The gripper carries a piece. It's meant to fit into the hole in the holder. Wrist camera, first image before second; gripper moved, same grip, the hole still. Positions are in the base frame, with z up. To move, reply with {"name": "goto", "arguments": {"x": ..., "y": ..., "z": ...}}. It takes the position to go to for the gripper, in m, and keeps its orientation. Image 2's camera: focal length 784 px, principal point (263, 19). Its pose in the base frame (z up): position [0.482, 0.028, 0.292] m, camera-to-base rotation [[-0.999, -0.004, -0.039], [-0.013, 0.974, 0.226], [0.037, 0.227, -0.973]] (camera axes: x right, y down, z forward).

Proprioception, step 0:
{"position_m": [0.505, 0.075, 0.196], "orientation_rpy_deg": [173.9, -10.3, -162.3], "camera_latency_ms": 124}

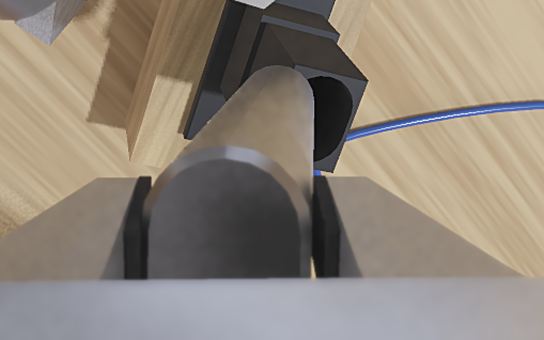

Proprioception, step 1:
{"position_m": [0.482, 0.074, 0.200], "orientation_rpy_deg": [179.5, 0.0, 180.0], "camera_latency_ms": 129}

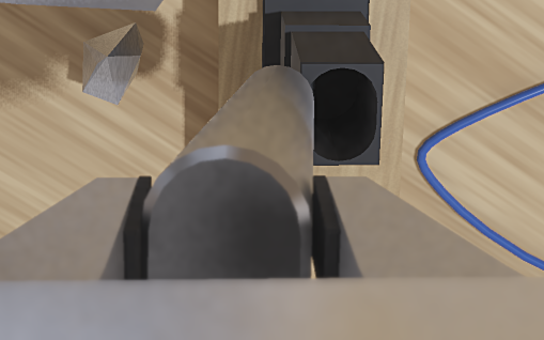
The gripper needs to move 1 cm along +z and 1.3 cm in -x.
{"name": "goto", "arguments": {"x": 0.469, "y": 0.074, "z": 0.210}}
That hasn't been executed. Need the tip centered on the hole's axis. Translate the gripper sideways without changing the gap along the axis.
{"name": "goto", "arguments": {"x": 0.464, "y": 0.078, "z": 0.200}}
